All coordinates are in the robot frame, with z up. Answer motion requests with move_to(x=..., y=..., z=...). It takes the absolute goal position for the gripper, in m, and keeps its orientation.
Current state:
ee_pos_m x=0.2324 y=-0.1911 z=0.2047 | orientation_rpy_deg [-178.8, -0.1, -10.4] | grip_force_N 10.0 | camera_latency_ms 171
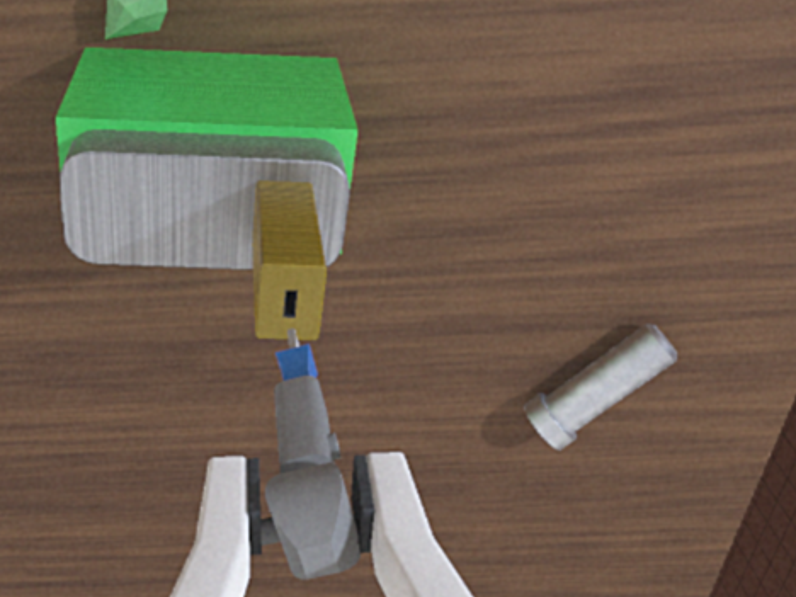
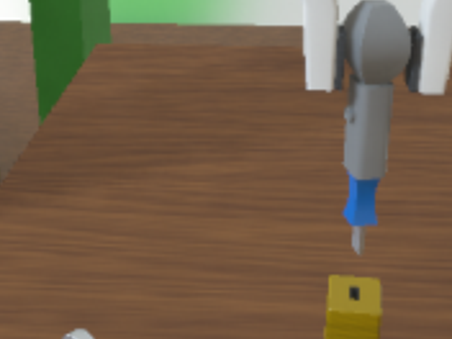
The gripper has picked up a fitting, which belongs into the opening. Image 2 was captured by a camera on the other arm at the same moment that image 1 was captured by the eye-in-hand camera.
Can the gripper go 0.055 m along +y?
move_to(x=0.2324, y=-0.1361, z=0.2047)
